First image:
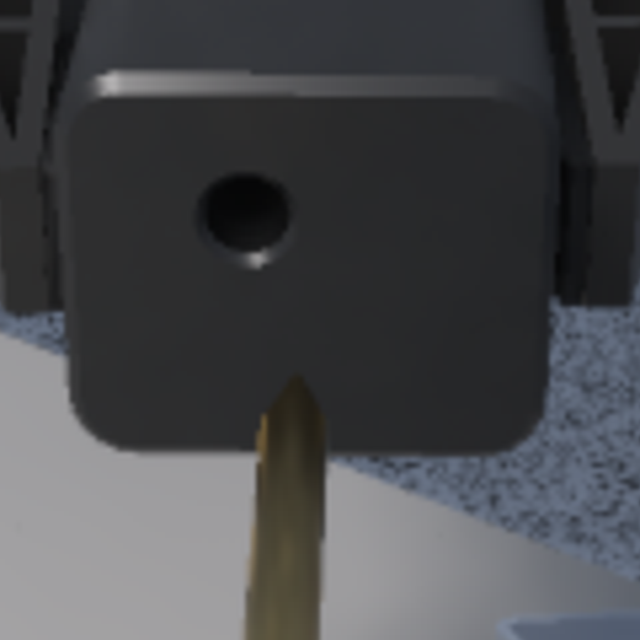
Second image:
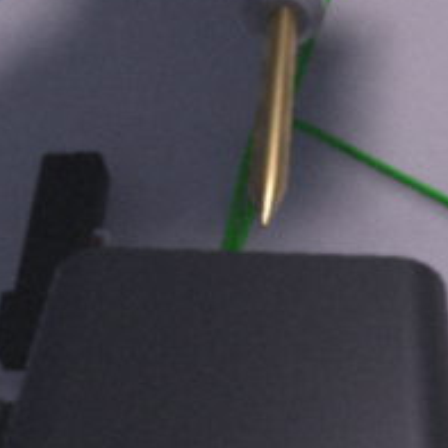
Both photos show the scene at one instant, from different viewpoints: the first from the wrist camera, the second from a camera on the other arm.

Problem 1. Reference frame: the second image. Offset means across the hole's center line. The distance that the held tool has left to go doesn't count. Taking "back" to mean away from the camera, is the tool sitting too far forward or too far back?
too far back
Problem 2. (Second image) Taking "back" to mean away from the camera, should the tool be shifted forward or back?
forward
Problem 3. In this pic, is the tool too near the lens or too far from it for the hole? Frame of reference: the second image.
Too far
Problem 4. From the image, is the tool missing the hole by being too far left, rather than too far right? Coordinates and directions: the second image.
Yes
